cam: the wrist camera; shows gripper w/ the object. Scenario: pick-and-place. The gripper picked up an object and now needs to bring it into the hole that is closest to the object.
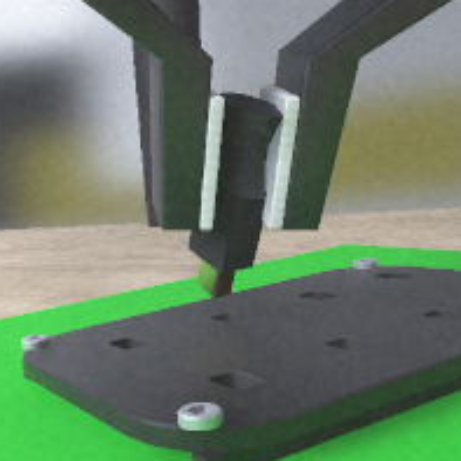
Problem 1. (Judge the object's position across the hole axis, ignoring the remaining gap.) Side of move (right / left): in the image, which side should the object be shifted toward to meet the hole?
Right
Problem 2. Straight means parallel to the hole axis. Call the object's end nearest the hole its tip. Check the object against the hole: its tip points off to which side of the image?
Left
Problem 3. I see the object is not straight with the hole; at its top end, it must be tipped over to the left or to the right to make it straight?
It must be tipped to the left.
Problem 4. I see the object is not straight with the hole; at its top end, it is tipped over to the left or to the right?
It is tipped to the right.
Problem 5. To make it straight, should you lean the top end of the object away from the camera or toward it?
away
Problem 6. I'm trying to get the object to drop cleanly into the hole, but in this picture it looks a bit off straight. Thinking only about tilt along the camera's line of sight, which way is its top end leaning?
Toward the camera
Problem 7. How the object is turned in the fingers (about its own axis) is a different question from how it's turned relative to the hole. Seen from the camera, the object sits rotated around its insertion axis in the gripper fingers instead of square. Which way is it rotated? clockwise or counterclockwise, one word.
counterclockwise
